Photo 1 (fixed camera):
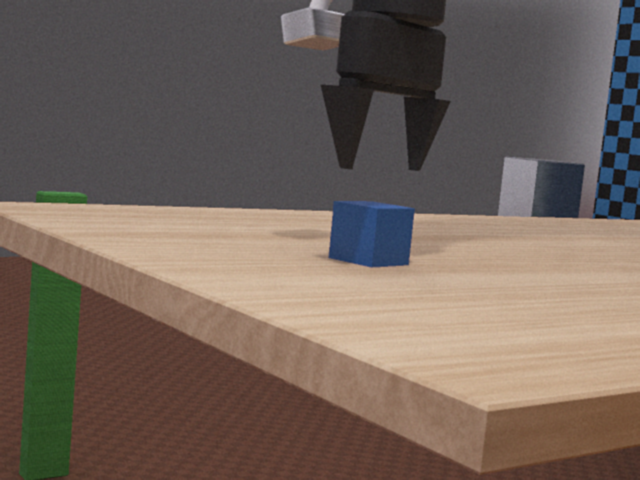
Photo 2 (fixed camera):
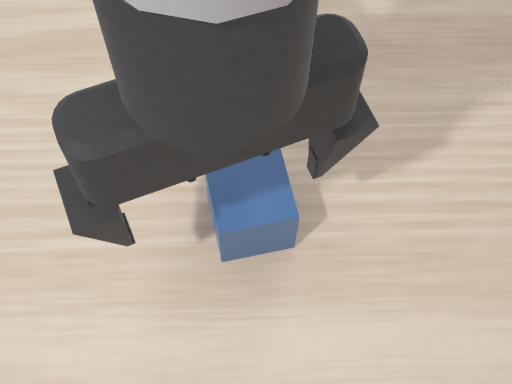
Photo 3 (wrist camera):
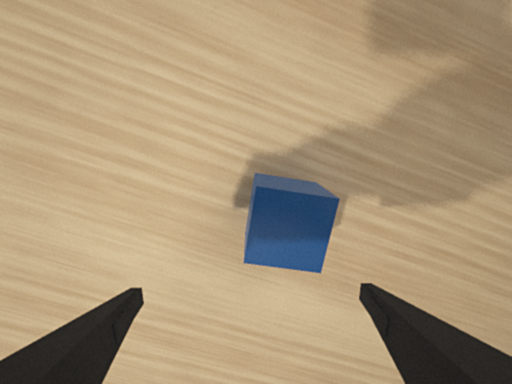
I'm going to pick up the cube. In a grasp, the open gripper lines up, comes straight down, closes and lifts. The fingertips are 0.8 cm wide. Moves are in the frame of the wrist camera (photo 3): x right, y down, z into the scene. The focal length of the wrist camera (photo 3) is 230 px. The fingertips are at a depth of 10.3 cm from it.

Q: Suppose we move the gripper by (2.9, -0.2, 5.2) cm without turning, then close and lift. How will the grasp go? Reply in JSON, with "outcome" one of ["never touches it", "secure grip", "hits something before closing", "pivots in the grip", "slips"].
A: {"outcome": "secure grip"}

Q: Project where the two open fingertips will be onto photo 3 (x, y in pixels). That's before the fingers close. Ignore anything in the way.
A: (224, 256) and (366, 254)
